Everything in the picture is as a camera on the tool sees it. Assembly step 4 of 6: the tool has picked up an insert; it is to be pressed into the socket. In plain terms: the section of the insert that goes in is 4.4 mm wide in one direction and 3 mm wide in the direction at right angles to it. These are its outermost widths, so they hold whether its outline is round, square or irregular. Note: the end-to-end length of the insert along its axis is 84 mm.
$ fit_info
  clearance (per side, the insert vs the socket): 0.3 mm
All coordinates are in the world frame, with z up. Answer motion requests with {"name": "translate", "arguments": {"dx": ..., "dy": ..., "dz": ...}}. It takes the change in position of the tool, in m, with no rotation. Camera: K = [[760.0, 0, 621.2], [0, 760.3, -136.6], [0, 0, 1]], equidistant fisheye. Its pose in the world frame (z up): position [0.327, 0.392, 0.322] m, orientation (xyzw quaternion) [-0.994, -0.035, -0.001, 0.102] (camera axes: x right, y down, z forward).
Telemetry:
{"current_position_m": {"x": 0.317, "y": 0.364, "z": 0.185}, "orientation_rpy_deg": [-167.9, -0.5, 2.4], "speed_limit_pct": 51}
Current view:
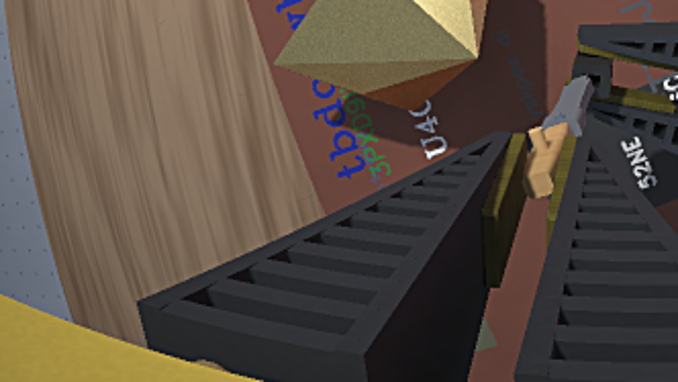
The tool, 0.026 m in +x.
{"name": "translate", "arguments": {"dx": 0.026, "dy": 0.000, "dz": 0.000}}
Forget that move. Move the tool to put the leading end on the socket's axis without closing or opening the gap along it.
{"name": "translate", "arguments": {"dx": 0.002, "dy": -0.001, "dz": 0.000}}
